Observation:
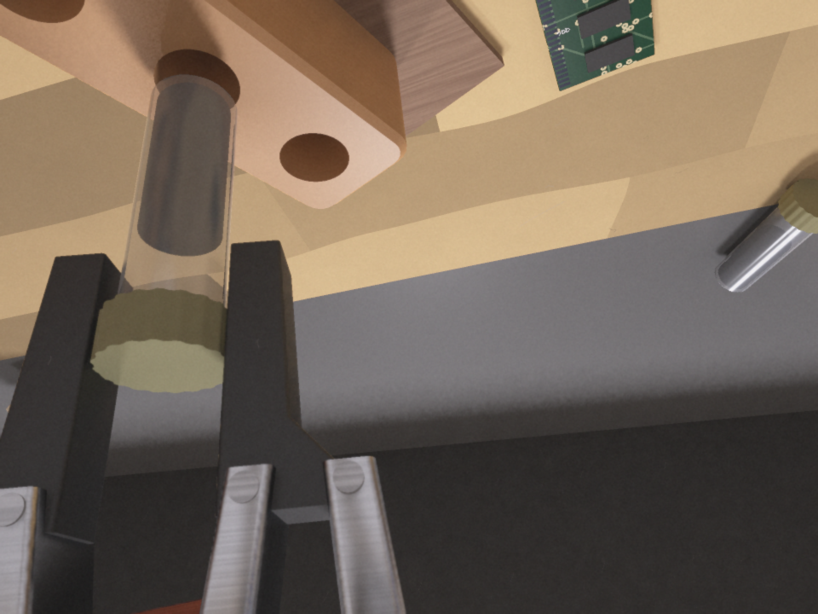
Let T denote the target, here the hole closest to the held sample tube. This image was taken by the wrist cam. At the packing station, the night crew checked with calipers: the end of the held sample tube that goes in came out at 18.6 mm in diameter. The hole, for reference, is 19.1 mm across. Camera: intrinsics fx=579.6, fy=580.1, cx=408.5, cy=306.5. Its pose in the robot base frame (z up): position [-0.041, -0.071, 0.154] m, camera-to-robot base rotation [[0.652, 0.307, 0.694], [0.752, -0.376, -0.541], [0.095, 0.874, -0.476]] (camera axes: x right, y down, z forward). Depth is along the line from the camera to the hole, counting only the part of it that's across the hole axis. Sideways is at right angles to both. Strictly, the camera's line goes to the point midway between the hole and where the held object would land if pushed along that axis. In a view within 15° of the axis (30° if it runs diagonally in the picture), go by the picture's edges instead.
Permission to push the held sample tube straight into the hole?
Yes. It's lined up and straight, so push it straight in.

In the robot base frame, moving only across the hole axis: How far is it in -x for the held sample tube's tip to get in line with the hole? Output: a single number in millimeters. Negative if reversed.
-0.1

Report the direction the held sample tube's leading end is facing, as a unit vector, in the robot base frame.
[0.00, 0.00, -1.00]

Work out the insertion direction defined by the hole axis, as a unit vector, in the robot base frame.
[0.00, 0.00, -1.00]

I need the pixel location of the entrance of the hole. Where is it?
x=197, y=84

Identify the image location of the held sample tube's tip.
x=195, y=105

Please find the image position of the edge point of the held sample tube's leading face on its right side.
x=233, y=114

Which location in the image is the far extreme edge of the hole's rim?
x=194, y=114

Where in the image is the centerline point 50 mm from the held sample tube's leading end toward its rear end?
x=173, y=296

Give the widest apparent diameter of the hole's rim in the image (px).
89 px

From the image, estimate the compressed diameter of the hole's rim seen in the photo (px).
63 px

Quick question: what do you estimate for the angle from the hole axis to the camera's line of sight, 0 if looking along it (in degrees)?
41.6°

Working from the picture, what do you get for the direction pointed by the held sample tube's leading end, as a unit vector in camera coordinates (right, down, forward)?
[-0.10, -0.87, 0.48]

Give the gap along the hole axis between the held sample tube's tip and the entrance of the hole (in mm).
7.1 mm

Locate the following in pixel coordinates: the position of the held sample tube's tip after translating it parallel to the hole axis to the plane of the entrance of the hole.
x=197, y=84

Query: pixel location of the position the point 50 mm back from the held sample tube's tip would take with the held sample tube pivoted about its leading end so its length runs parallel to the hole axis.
x=173, y=296
